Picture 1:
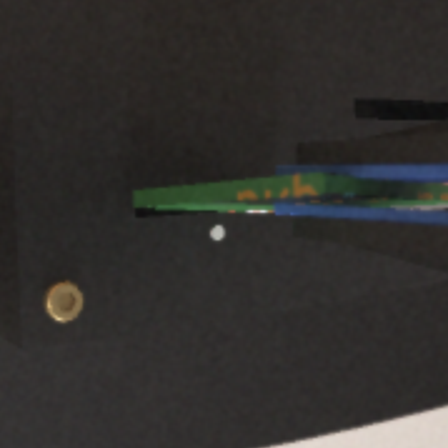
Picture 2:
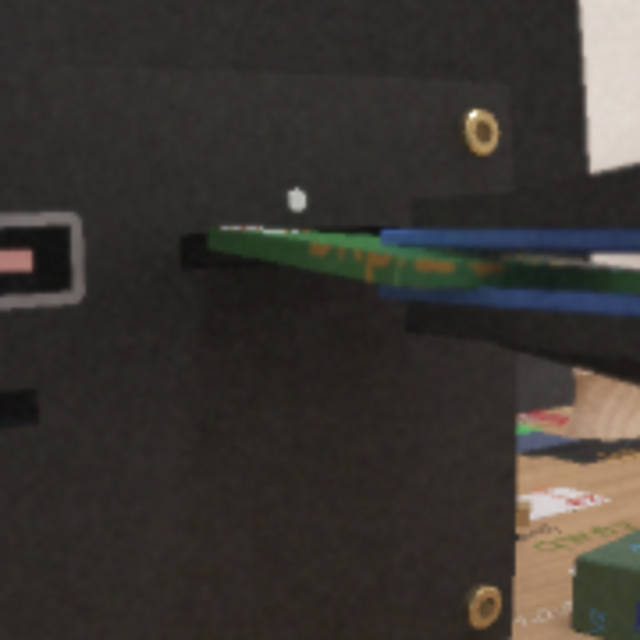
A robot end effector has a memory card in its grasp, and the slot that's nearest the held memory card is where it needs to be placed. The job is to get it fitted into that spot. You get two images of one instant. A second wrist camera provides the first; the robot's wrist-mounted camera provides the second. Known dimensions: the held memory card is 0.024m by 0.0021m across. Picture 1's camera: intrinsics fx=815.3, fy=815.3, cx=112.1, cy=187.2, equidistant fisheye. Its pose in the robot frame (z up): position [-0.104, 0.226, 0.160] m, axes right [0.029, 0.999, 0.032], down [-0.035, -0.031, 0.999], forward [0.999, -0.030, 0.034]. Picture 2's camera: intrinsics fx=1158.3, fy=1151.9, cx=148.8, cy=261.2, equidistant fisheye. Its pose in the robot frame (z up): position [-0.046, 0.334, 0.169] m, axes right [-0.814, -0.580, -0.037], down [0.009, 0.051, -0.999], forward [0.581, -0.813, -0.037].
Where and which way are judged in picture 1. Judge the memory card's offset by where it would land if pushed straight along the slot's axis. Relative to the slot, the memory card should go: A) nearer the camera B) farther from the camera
B
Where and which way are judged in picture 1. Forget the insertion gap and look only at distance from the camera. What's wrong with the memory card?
Too close to the camera.
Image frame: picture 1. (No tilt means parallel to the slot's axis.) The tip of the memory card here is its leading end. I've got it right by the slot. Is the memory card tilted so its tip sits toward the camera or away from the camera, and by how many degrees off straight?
Tip toward the camera, 5°
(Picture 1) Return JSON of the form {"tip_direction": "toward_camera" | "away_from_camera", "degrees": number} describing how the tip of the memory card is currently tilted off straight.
{"tip_direction": "toward_camera", "degrees": 5}
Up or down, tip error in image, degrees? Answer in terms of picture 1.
Down 4°
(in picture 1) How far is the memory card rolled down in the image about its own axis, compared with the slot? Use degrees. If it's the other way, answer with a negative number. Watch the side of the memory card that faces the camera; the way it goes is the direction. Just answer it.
-5
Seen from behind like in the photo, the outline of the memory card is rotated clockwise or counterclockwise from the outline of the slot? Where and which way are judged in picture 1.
clockwise
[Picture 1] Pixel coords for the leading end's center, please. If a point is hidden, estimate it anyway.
(207, 202)
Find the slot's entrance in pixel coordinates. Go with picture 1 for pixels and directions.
(215, 200)
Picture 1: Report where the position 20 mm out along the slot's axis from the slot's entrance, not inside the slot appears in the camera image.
(313, 204)
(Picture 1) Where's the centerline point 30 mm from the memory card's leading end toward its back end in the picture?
(385, 190)
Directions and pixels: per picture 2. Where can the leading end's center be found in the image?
(322, 243)
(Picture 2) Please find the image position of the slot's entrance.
(297, 246)
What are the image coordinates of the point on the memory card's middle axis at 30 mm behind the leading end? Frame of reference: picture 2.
(518, 275)
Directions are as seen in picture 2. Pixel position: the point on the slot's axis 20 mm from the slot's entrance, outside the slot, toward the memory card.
(430, 248)
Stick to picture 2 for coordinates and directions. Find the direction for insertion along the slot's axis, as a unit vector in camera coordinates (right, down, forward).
[-0.43, -0.02, 0.90]
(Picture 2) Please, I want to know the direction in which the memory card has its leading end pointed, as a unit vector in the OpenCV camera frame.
[-0.35, -0.09, 0.93]
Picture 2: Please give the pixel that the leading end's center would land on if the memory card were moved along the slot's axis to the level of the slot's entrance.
(315, 243)
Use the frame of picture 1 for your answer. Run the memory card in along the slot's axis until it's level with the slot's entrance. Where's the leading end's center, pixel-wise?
(202, 202)
